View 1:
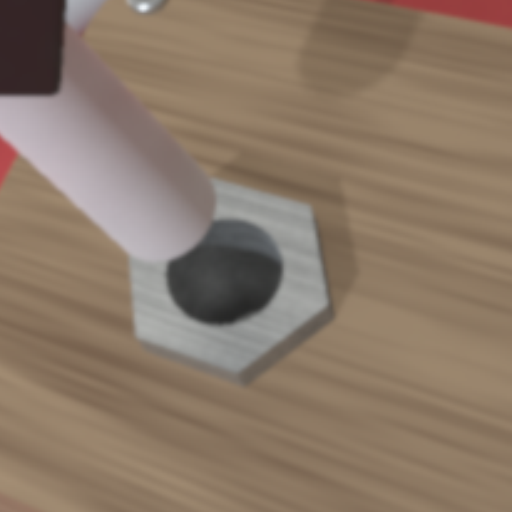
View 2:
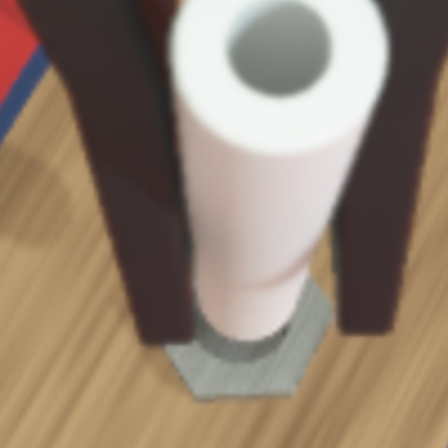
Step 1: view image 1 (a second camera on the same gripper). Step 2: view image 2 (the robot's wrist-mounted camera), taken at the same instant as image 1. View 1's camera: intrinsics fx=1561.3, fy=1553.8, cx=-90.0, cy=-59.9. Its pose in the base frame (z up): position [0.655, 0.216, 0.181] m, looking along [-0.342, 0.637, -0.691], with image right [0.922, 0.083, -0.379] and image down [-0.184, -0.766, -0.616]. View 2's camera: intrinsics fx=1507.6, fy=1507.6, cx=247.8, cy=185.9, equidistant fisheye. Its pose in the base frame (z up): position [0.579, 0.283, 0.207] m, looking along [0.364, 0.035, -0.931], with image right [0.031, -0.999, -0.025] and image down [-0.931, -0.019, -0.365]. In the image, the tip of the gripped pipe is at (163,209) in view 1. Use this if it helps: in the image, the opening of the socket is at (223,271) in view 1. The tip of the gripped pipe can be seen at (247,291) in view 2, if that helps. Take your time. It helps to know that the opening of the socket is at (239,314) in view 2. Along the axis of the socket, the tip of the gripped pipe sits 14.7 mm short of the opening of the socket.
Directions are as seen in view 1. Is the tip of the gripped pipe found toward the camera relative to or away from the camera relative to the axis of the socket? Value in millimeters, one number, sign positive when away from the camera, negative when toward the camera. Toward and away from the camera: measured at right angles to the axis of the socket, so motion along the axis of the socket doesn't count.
-0.4
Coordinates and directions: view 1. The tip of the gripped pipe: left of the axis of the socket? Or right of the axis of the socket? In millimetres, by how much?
Left, 2.2 mm
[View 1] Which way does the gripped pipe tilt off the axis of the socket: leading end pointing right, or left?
Right
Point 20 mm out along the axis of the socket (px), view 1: (168,163)
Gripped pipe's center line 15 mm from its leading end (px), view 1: (87,132)
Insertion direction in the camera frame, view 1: [0.38, 0.62, 0.69]
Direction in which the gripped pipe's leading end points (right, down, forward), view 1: [0.53, 0.54, 0.66]
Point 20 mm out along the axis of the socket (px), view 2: (233,256)
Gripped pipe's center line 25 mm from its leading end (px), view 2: (252,251)
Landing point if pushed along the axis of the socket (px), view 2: (250,330)
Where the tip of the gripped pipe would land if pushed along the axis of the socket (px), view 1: (204,284)
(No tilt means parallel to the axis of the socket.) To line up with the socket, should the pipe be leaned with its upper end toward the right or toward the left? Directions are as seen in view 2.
Its upper end should be leaned toward the left.
